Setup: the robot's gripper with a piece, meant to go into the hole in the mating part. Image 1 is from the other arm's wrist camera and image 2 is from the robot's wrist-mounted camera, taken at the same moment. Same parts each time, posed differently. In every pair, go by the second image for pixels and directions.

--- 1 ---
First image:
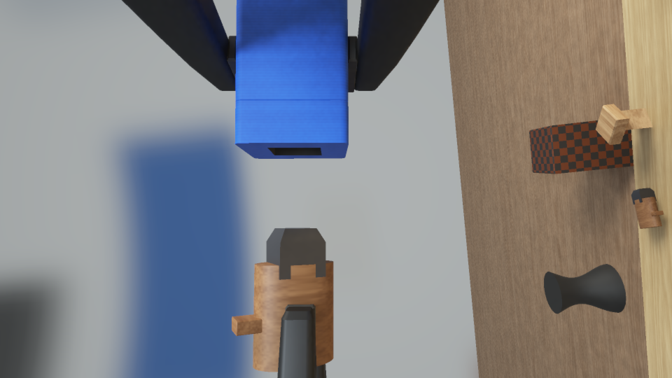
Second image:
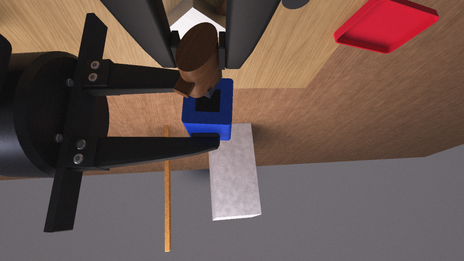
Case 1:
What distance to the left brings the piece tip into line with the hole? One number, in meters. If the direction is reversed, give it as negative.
0.0000
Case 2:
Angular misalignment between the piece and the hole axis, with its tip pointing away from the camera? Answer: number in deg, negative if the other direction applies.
0
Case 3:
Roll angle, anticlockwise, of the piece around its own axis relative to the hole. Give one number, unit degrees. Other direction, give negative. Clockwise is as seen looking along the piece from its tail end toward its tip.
-25
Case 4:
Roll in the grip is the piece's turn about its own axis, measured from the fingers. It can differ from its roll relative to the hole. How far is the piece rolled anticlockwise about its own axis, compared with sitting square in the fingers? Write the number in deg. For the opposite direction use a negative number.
-27
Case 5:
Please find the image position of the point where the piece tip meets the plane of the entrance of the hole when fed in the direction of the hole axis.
(207, 100)

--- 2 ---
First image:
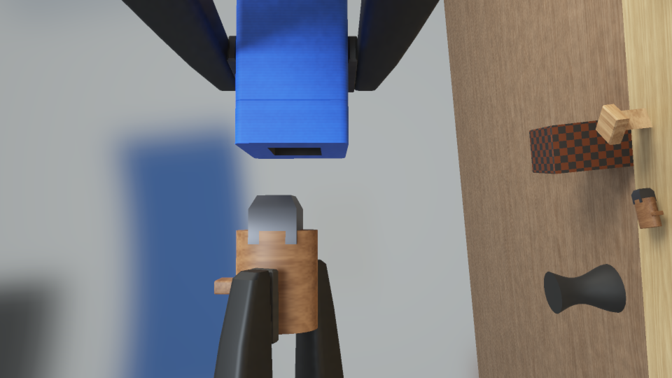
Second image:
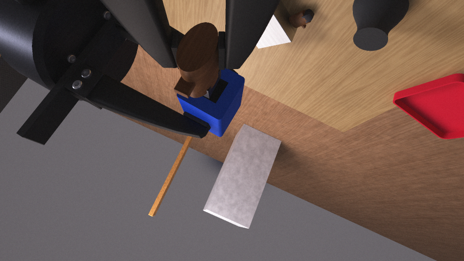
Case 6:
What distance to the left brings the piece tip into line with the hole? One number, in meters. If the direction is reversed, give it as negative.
-0.0031
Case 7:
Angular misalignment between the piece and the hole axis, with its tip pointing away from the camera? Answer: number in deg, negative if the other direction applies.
0
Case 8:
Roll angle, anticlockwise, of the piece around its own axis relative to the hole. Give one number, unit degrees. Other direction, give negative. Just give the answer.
4
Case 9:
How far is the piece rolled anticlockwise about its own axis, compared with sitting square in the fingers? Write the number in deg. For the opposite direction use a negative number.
-26
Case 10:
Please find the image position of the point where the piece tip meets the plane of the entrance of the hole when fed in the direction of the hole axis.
(205, 94)

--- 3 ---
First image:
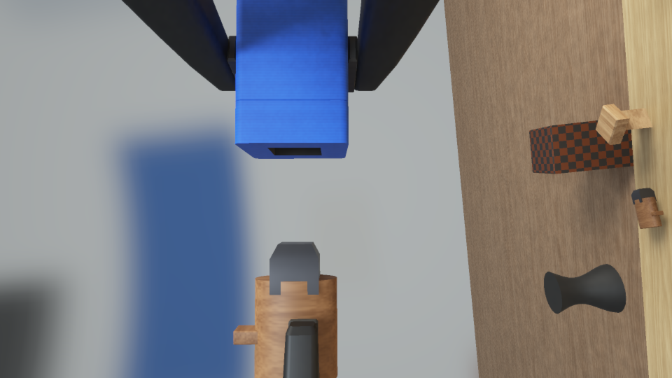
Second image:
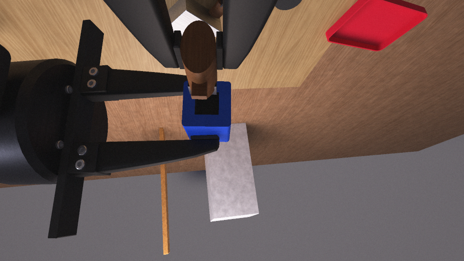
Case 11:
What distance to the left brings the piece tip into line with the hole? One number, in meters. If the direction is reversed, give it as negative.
0.0000
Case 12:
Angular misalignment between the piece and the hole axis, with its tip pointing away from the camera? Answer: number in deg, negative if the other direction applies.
0
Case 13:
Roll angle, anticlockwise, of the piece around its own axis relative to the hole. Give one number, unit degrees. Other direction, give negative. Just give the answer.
0
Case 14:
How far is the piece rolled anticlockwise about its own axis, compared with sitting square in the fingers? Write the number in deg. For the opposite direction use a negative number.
0
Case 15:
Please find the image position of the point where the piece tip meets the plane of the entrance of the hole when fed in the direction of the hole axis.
(206, 103)

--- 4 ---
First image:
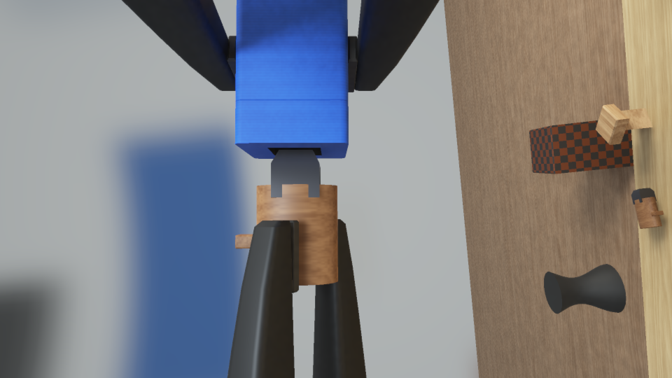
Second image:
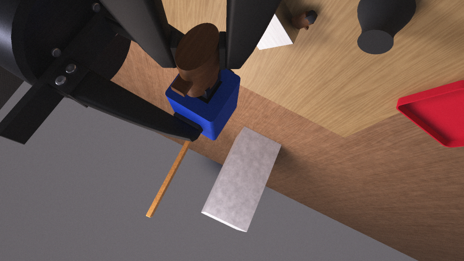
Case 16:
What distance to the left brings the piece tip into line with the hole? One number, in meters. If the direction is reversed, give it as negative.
0.0002
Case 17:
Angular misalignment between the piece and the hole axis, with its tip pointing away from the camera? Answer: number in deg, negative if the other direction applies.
0
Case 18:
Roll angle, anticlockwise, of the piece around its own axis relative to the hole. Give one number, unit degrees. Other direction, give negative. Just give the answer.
0
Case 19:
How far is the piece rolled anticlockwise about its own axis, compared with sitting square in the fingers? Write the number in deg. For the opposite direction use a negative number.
-31
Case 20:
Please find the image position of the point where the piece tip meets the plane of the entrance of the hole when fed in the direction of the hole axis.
(203, 85)

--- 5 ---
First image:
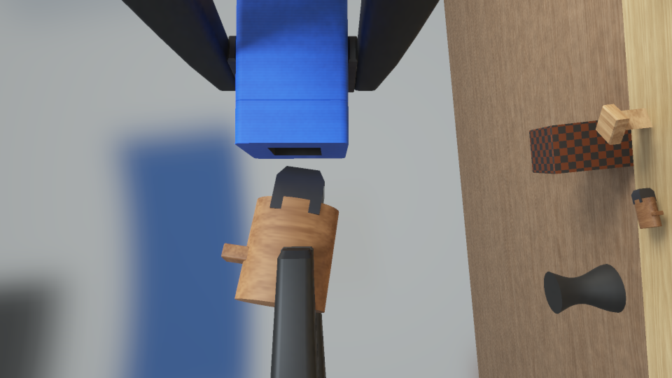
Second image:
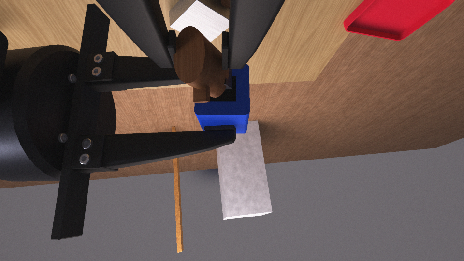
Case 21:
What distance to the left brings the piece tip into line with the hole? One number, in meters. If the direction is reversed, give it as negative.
0.0005
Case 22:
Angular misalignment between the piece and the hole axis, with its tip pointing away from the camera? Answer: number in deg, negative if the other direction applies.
7
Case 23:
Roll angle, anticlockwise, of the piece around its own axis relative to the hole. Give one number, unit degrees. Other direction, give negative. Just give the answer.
0
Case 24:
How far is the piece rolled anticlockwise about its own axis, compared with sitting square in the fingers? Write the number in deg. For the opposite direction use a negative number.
2
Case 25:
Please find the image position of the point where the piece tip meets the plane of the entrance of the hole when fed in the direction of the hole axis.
(222, 84)
